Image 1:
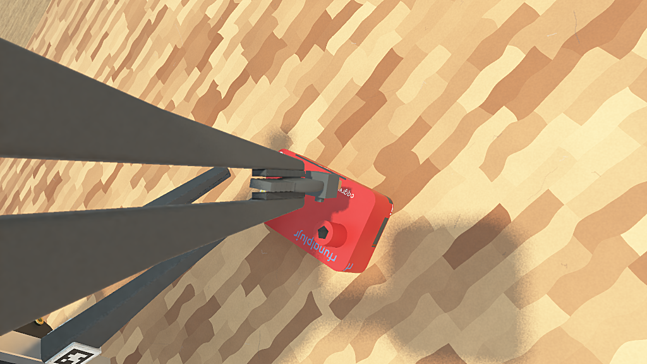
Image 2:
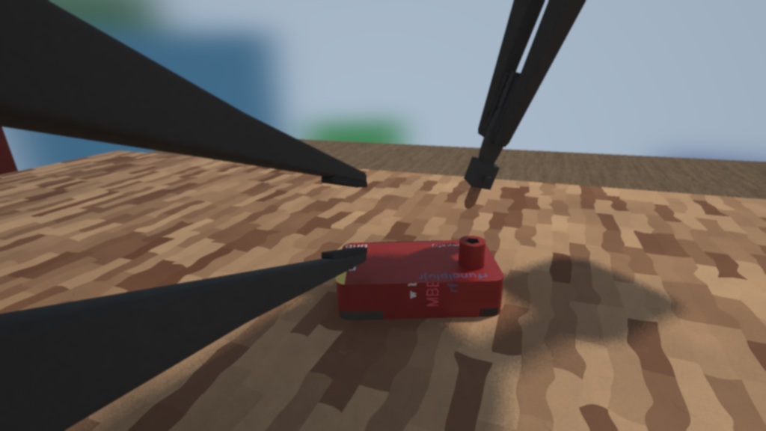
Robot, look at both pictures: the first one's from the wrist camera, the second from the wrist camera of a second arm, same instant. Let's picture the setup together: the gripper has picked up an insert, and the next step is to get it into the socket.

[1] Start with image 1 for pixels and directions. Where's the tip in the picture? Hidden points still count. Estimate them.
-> (339,184)
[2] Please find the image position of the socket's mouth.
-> (322,232)
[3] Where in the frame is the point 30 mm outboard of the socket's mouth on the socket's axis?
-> (270,222)
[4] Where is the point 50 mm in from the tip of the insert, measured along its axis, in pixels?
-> (269,184)
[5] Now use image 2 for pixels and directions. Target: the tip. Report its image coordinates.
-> (467,207)
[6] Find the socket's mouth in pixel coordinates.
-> (472,240)
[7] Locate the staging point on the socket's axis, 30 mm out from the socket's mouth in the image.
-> (477,162)
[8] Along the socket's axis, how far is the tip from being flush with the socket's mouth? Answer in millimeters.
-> 5.9 mm
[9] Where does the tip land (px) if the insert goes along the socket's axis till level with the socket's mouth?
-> (466,220)
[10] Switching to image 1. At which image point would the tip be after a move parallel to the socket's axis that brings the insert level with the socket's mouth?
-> (347,187)
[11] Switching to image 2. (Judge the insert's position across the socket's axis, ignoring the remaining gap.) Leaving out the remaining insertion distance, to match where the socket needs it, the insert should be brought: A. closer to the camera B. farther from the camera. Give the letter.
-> A
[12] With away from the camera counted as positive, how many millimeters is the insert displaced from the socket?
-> 20.2 mm
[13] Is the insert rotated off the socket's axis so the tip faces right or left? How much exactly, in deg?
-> left, 17°
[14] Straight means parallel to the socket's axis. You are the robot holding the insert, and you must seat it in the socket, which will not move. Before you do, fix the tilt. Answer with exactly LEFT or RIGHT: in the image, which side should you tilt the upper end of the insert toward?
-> LEFT
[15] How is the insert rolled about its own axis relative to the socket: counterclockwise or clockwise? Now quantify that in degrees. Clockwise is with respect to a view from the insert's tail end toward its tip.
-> counterclockwise, 13°
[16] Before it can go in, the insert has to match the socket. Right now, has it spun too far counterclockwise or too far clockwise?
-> counterclockwise
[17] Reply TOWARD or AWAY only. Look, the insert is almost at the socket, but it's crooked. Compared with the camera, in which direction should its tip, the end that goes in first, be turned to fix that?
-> TOWARD
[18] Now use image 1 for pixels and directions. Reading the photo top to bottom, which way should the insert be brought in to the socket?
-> Toward the bottom
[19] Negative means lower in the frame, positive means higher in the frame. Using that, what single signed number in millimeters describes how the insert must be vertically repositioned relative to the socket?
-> -19.5 mm
